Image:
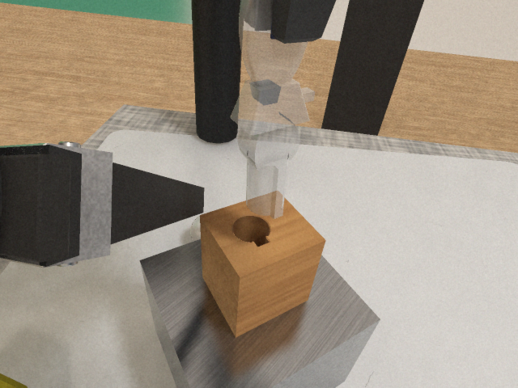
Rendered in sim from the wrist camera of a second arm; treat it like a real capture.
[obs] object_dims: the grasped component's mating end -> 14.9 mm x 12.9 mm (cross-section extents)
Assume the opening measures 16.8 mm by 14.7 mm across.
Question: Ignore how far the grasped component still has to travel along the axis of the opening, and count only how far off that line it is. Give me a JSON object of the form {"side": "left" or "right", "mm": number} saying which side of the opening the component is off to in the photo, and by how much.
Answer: {"side": "right", "mm": 4.0}
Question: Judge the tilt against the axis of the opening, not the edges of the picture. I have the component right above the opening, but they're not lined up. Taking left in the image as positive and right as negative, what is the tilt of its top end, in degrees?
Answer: 2.4°
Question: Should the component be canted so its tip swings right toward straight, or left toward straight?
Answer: Left
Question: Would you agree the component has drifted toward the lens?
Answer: Yes
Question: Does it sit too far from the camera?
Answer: No.
